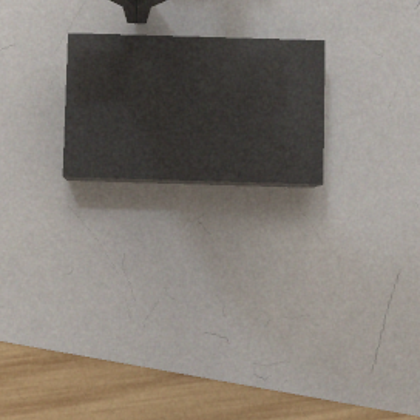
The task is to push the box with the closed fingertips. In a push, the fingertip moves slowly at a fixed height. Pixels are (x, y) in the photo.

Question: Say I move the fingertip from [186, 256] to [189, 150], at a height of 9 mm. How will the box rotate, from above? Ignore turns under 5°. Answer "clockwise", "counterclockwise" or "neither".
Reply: neither
